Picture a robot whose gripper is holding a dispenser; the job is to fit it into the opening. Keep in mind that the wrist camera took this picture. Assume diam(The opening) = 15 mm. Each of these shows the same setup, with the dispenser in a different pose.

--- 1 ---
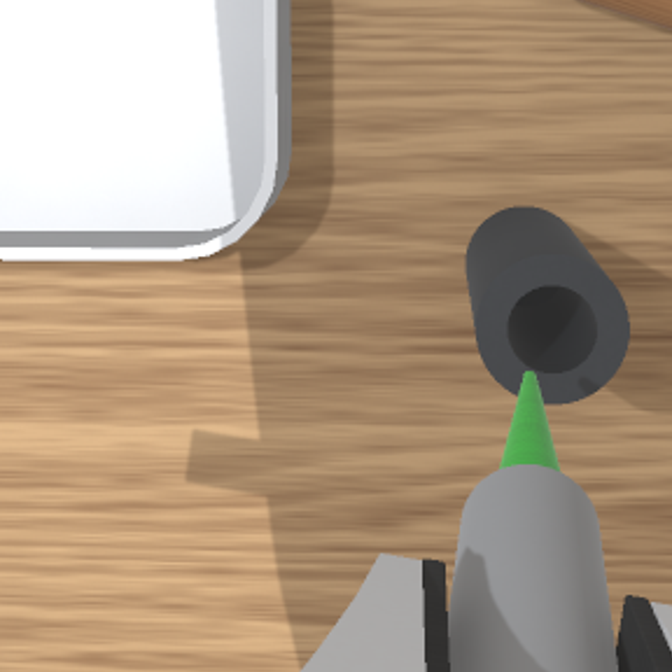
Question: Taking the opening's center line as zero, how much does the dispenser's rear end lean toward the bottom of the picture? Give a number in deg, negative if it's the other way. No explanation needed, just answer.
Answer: 2

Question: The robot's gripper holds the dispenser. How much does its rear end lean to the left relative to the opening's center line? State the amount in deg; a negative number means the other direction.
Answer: 5

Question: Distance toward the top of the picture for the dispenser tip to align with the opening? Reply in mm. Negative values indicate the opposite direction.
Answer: 2.3

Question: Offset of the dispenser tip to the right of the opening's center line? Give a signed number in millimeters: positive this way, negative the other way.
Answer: -5.4

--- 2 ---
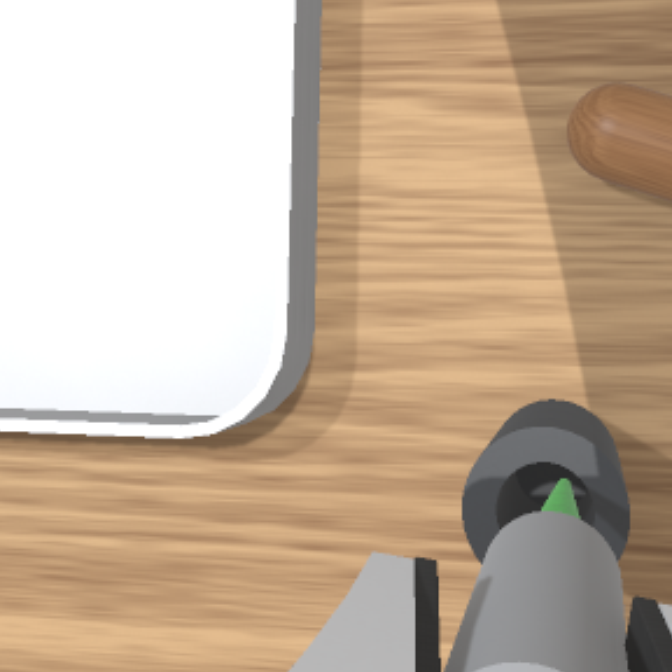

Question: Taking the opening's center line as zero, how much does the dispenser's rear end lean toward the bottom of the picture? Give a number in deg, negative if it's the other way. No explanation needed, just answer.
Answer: 3

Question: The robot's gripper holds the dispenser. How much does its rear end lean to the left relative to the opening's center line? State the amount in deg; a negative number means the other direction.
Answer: 1

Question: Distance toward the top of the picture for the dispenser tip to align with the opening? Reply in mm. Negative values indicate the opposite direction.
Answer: -4.9

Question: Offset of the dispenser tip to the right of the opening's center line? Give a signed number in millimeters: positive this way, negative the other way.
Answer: 3.1

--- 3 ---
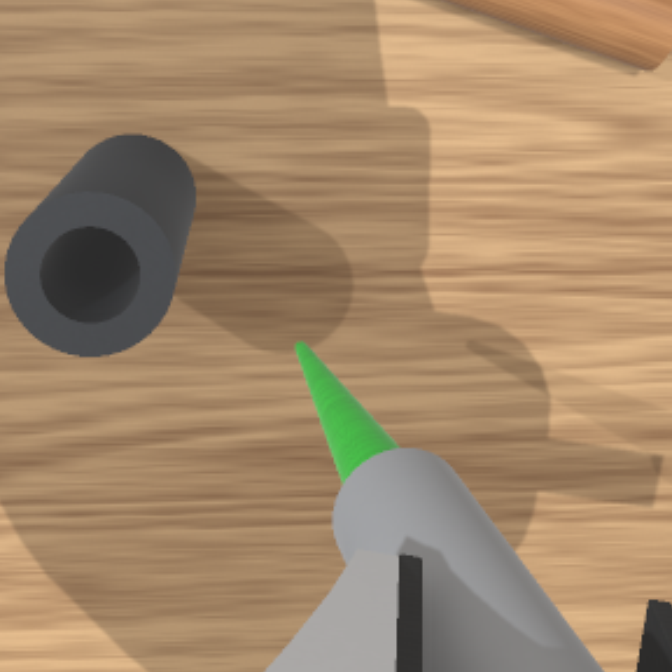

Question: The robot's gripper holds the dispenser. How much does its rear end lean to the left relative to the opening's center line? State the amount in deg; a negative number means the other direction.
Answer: -9

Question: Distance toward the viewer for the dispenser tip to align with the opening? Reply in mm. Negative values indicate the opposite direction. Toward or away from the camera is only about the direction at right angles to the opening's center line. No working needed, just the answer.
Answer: 3.9

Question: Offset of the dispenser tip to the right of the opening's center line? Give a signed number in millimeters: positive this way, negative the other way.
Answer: 32.9
